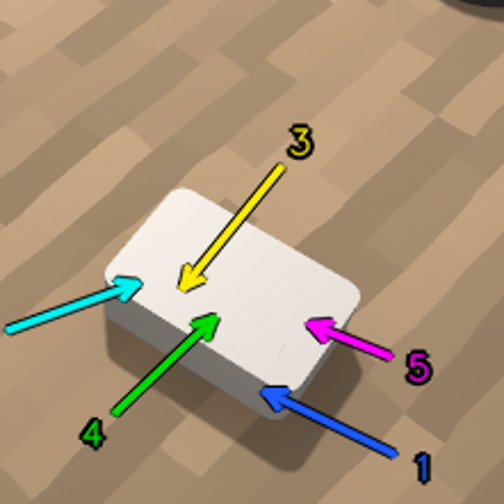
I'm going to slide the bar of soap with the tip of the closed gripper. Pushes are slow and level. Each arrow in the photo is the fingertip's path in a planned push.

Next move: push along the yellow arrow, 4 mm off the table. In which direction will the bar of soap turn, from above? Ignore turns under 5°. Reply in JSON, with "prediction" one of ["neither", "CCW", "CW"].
{"prediction": "CCW"}
